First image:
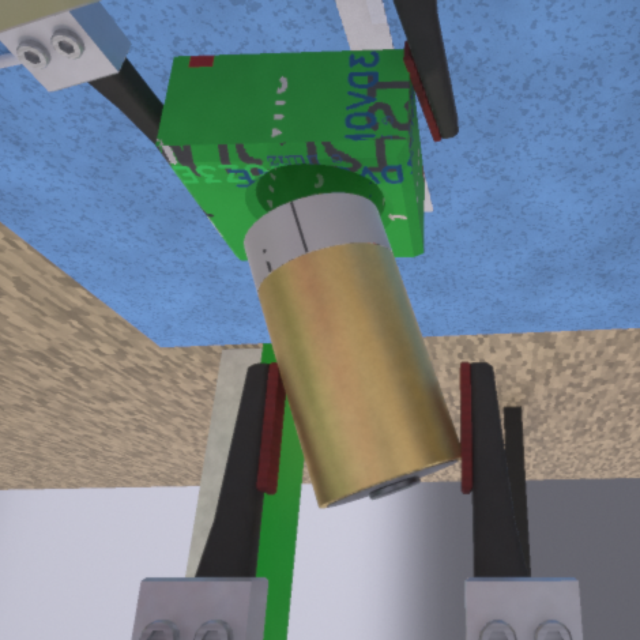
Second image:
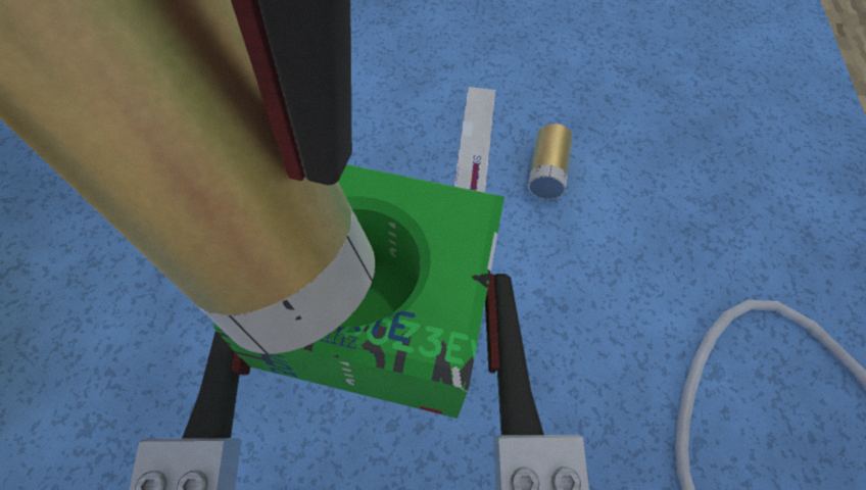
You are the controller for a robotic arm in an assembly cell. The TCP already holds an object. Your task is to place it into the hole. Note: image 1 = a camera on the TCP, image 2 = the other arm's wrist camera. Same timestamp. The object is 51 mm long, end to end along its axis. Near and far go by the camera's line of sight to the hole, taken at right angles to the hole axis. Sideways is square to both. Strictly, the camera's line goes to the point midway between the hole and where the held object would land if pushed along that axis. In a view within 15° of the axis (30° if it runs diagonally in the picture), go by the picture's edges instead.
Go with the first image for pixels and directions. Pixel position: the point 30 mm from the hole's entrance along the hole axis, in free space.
(310, 335)
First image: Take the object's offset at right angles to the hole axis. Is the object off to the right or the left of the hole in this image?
The left
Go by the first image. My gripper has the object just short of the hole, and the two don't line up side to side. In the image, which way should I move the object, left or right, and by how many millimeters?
Right, 1.3 mm
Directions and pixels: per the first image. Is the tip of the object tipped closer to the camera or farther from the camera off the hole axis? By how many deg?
closer, 1 degree
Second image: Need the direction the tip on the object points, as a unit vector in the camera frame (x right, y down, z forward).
[0.25, 0.67, 0.70]
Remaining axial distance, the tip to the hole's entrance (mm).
13.9 mm
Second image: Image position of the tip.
(299, 283)
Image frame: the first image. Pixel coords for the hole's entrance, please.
(320, 208)
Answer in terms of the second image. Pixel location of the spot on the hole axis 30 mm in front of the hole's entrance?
(331, 154)
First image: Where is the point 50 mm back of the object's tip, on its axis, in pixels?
(393, 484)
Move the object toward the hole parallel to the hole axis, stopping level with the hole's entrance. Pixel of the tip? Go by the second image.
(314, 318)
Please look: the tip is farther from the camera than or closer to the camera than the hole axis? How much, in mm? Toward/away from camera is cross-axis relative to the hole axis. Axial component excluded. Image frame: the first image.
closer, 14.4 mm
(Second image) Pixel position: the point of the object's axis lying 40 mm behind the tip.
(124, 46)
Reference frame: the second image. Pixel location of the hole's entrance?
(351, 258)
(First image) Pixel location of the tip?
(312, 229)
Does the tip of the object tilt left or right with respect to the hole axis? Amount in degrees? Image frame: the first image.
left, 20 degrees
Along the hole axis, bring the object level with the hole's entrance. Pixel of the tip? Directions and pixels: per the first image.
(317, 168)
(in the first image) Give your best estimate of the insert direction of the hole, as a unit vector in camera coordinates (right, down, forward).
[0.00, -0.93, 0.37]
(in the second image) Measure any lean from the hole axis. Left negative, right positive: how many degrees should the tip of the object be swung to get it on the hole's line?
-12°
